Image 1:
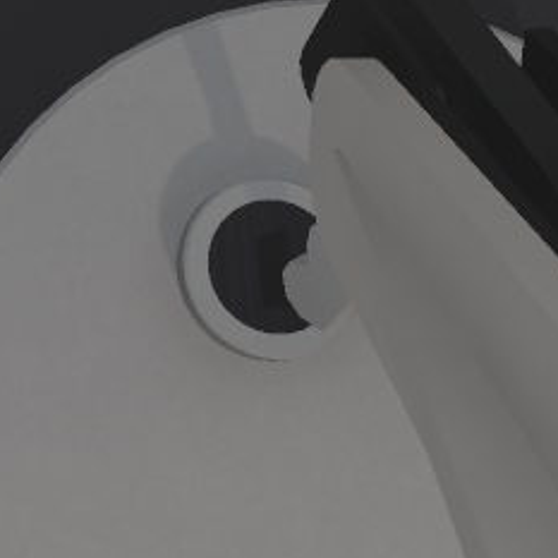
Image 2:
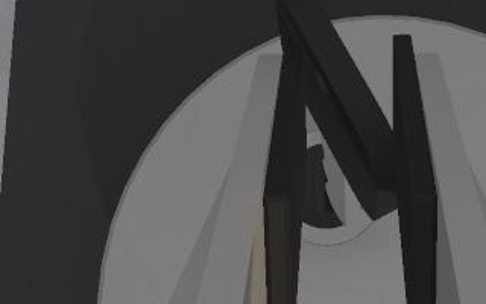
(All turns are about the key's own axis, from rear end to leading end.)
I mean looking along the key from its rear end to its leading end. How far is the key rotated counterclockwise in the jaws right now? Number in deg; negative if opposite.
27
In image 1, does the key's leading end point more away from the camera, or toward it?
away
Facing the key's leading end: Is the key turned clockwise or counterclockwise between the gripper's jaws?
clockwise
